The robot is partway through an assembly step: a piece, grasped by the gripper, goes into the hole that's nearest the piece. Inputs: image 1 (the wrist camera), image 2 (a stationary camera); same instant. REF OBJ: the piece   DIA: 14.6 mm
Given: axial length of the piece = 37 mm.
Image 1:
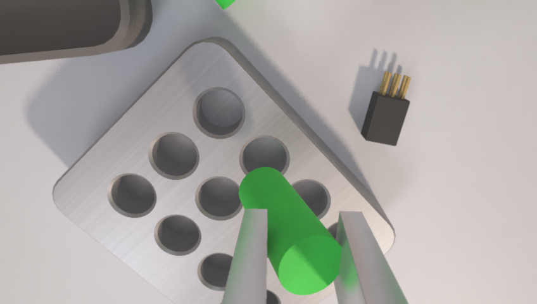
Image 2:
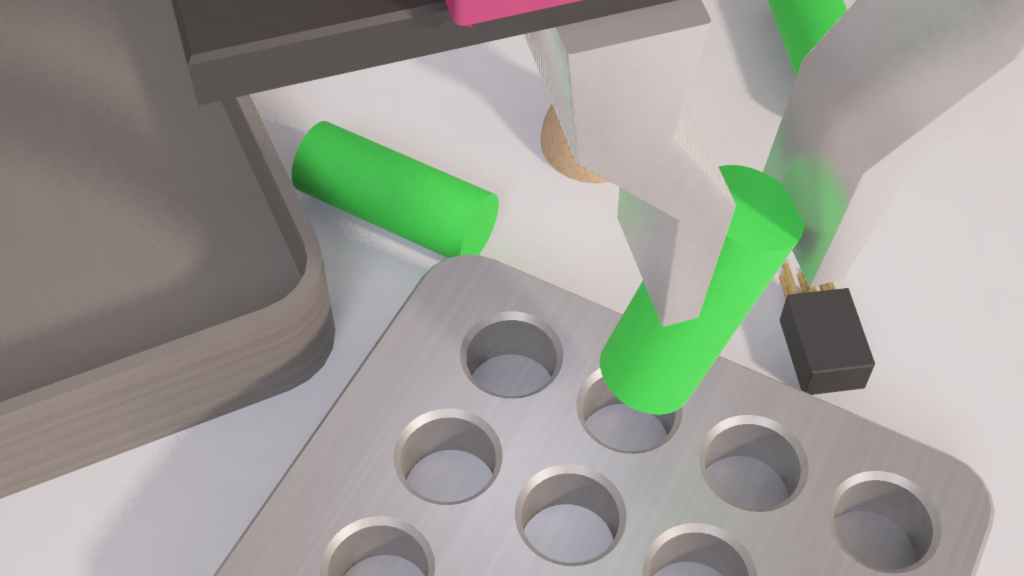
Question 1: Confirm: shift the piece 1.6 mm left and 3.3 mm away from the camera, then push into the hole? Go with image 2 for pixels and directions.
No. Tilt the piece's back end 15° left and 7° towards the camera, pivoting on its tip. Then make that move, and slide it straight in.
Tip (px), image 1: [262, 190]
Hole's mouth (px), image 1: [264, 159]
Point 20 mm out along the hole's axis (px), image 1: [263, 183]
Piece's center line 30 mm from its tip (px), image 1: [299, 246]
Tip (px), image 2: [646, 372]
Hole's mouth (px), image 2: [629, 406]
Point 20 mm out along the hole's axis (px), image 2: [640, 337]
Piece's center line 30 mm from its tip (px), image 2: [728, 243]
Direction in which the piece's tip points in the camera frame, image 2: [-0.29, 0.61, 0.74]
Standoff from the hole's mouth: 16.0 mm
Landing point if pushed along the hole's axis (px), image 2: [637, 426]
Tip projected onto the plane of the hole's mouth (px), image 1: [263, 169]
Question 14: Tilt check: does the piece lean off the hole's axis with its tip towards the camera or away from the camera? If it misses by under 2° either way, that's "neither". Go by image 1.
neither
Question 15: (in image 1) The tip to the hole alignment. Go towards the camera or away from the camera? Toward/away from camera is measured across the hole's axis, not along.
Towards
